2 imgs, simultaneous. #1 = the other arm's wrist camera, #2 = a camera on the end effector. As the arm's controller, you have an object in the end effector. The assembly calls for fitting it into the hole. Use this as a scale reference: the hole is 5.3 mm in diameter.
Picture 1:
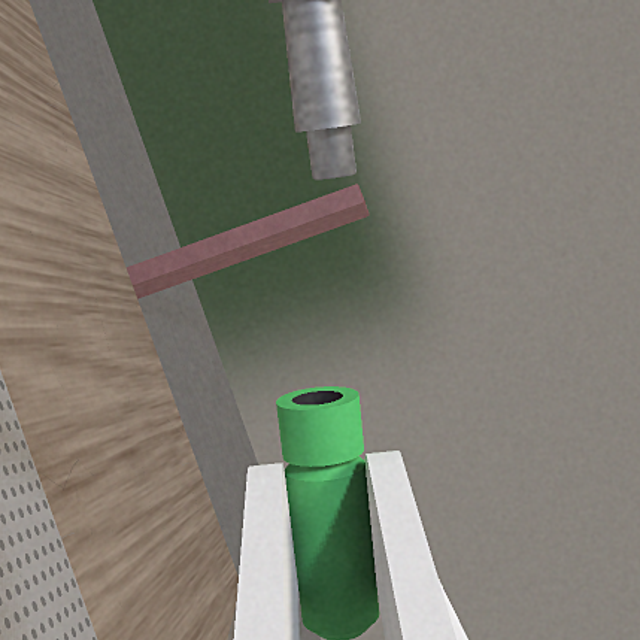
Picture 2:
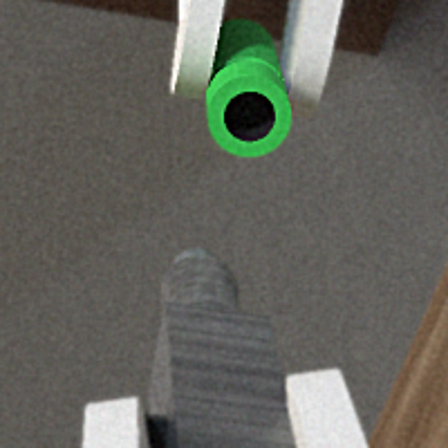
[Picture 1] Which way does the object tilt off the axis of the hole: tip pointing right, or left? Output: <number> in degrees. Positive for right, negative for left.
2
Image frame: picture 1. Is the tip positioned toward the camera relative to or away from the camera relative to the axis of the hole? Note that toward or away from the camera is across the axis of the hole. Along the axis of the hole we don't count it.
Away
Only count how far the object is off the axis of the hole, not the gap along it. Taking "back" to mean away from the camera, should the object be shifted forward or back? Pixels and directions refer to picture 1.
forward
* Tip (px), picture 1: [334, 176]
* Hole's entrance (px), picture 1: [317, 397]
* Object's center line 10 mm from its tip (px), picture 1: [321, 76]
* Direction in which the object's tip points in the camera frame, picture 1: [0.13, 0.94, 0.31]
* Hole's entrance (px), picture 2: [249, 116]
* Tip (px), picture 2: [196, 270]
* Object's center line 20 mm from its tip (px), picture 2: [209, 364]
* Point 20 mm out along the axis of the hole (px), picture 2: [260, 179]
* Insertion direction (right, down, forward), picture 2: [-0.06, -0.42, 0.91]
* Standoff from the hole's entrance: 21.2 mm
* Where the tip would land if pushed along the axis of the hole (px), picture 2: [193, 194]
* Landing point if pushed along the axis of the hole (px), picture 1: [353, 372]
